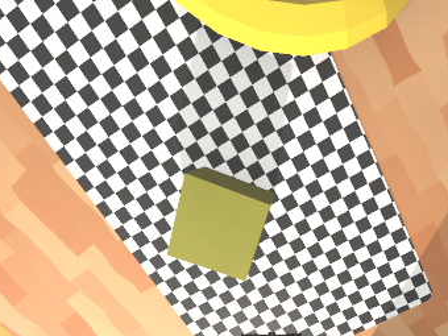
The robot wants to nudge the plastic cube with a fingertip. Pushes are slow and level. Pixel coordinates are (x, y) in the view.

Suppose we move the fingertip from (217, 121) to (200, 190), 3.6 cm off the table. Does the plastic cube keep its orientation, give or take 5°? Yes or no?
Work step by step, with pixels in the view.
In the view, it goes mostly down.
The center of mass is at (224, 221).
The push's line passes left of the center of mass.
Pushing down, left of the center of mass, turns it counterclockwise.
Answer: No
